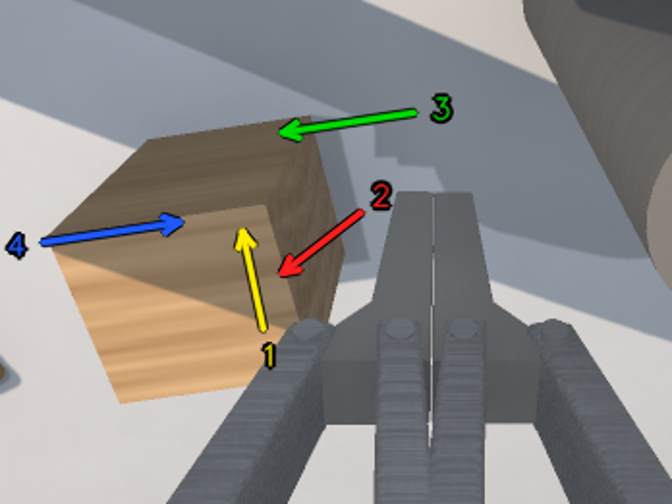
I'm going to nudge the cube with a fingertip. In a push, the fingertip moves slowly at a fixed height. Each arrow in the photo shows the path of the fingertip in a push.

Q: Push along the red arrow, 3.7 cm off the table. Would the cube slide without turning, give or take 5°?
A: No
